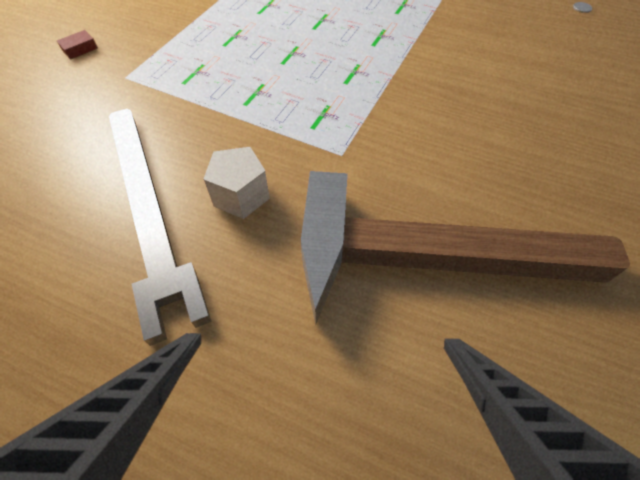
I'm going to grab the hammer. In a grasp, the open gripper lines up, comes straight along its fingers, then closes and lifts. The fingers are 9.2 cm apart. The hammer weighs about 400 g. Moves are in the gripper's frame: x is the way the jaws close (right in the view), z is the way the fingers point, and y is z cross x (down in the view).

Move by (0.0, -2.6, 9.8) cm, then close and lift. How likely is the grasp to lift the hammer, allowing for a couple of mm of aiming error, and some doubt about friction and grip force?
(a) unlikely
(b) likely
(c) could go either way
b

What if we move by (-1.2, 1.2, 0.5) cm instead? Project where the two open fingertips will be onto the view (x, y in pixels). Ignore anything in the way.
(176, 359) and (406, 364)

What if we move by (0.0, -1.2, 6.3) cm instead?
(236, 263) and (411, 266)

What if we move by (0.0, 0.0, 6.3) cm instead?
(236, 285) and (410, 288)
